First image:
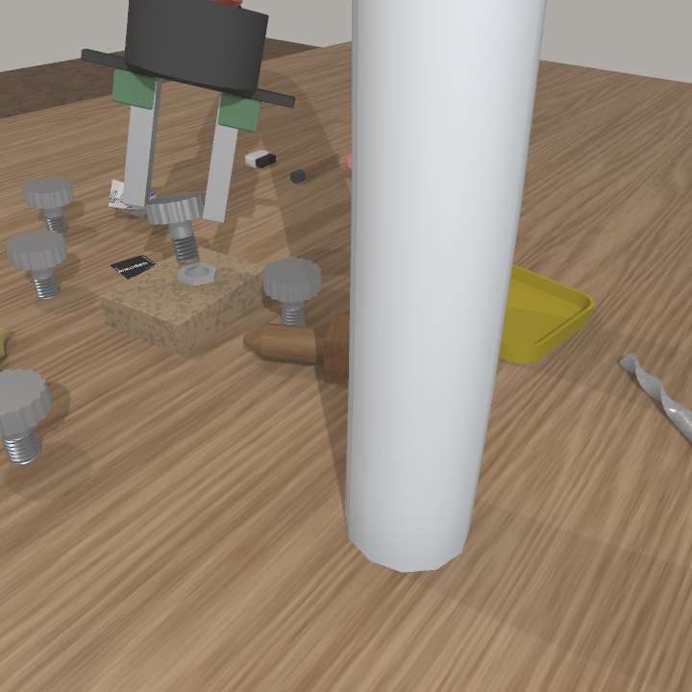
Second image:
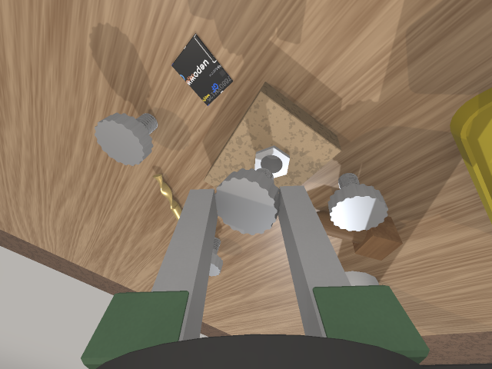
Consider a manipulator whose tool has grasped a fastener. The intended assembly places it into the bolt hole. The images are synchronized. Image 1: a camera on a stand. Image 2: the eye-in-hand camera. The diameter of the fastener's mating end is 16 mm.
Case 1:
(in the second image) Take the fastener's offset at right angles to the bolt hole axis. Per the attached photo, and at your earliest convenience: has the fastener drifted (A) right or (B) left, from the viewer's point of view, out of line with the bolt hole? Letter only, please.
B

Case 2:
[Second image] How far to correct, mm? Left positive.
-4.0 mm

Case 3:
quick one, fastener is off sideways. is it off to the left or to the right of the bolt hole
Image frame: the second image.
to the left

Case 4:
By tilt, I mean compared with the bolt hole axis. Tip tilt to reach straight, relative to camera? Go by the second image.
11° toward the camera.

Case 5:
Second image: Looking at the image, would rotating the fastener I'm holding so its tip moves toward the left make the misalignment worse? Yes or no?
No

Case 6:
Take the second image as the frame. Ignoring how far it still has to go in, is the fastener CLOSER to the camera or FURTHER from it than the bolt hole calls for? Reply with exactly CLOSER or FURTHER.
FURTHER

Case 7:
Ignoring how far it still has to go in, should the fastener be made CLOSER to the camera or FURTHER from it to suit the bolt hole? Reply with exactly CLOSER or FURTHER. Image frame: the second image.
CLOSER

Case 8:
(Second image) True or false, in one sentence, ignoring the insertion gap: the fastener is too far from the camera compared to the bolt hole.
True, it is too far from the camera.
